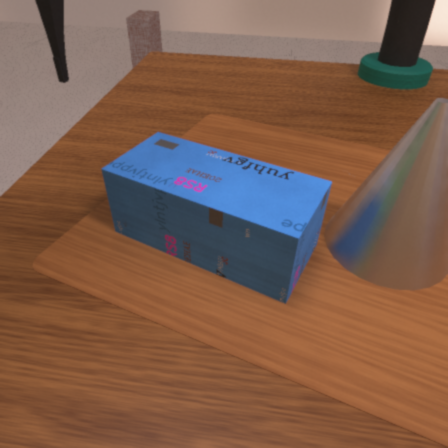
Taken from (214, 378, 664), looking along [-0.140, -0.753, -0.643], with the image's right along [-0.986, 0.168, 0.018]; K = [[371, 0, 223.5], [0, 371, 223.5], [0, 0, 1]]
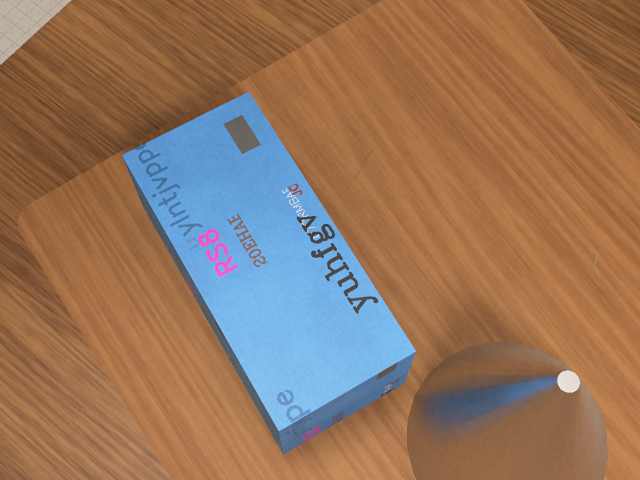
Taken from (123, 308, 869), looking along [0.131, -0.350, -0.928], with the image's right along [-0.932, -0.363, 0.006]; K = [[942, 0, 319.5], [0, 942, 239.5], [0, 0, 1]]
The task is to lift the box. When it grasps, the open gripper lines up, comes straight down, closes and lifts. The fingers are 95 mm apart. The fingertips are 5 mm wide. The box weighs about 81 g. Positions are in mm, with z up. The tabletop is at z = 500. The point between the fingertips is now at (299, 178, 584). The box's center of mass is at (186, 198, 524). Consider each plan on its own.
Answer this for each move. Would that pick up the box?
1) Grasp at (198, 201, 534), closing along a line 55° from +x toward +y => Yes
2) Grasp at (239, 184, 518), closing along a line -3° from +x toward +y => No
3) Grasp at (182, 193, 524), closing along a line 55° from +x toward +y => Yes
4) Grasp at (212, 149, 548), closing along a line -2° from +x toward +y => No
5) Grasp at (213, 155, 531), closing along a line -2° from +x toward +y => No
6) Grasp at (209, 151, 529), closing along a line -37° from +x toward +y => No
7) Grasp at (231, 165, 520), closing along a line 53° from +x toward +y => Yes
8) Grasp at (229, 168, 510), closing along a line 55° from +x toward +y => Yes
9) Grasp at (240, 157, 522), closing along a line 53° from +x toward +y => No
